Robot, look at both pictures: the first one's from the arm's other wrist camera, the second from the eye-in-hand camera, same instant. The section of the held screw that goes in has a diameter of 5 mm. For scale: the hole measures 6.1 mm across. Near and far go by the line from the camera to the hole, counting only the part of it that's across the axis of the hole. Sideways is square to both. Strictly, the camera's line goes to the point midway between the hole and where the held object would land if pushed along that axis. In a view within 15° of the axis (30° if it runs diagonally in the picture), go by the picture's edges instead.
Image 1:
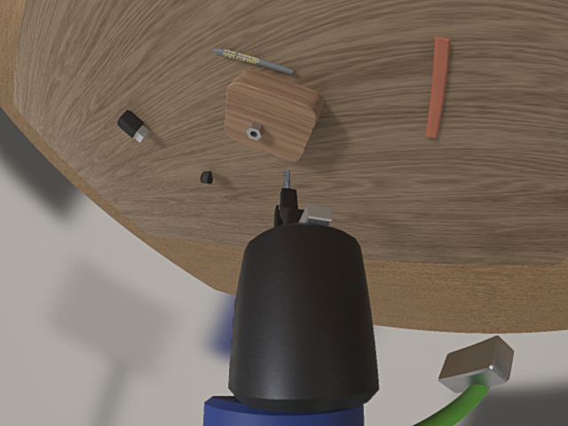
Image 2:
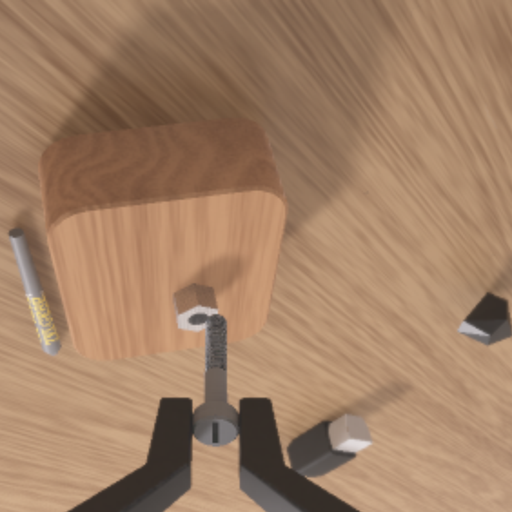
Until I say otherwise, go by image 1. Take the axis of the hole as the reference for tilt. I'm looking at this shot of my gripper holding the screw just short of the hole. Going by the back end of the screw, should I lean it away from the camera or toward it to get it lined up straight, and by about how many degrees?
Away from the camera, 14°
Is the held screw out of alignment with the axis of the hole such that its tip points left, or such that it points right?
left
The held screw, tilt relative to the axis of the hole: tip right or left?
left
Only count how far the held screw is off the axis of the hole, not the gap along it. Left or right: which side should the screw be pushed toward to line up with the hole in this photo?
left
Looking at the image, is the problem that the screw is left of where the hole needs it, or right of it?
It's right of it.
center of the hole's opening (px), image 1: [253, 134]
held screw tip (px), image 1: [286, 172]
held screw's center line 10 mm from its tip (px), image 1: [286, 182]
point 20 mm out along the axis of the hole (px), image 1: [243, 151]
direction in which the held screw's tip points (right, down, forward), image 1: [0.01, -0.78, 0.63]
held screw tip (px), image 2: [216, 321]
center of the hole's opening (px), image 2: [198, 319]
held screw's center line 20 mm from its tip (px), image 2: [215, 385]
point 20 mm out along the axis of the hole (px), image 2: [211, 380]
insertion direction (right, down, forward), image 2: [-0.19, -0.90, 0.39]
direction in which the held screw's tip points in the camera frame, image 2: [0.01, -0.78, 0.63]
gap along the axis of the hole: 24.0 mm
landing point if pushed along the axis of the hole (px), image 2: [197, 238]
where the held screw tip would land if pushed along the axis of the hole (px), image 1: [296, 149]
